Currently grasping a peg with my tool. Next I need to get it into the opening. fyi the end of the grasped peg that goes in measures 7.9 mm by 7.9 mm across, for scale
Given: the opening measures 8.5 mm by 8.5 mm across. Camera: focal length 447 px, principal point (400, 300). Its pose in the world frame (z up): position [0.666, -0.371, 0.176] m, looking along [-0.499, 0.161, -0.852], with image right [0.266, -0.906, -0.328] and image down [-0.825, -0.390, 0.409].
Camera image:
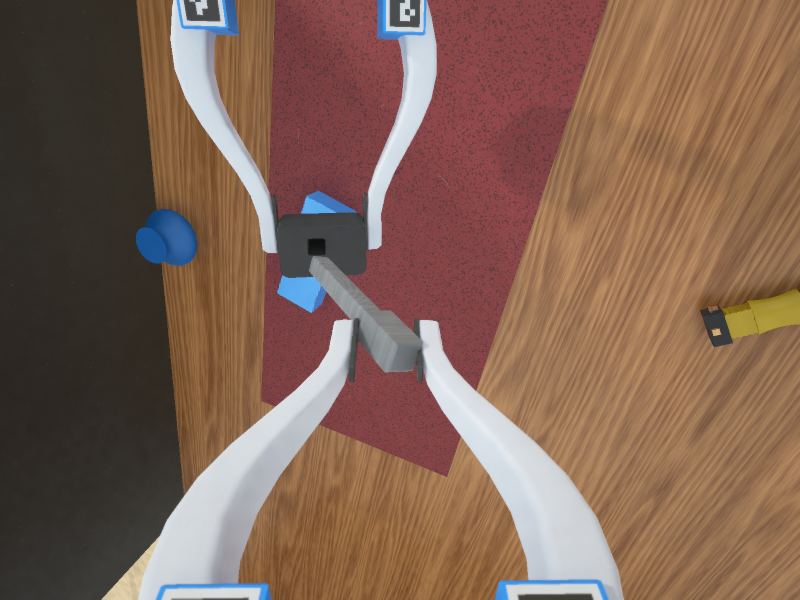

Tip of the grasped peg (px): (319, 264)
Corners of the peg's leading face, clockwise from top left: (312, 255), (329, 257), (325, 273), (308, 272)
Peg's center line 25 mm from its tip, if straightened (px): (318, 292)

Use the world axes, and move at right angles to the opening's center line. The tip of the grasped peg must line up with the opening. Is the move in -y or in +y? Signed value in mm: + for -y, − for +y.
-1.4

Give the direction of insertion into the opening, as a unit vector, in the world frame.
[-0.06, 0.46, -0.88]
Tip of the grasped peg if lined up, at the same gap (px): (316, 261)
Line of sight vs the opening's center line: 23°
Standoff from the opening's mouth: 15.6 mm
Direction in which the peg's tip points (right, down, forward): [-0.50, -0.45, 0.74]
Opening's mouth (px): (316, 247)

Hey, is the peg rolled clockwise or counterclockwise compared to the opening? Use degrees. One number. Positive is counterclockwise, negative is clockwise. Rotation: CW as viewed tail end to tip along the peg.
-18

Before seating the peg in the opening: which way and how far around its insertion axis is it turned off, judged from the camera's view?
clockwise 18°

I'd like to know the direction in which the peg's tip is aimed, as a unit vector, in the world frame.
[-0.13, 0.74, -0.65]
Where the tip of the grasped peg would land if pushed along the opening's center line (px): (319, 250)

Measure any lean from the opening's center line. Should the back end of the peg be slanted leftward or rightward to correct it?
It should be slanted leftward.

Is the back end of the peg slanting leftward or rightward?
It slants rightward.

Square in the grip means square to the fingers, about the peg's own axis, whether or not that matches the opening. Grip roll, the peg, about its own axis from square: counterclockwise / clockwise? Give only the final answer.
Clockwise

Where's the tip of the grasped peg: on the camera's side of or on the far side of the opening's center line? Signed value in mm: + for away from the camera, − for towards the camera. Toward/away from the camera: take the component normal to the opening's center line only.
1.8

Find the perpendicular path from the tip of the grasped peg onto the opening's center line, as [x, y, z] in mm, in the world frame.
[1.6, 1.4, 0.7]

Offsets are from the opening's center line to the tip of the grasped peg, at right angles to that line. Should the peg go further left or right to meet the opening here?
left

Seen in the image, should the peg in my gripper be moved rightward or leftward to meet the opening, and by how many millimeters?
Leftward, 1.3 mm
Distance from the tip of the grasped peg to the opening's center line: 2.2 mm
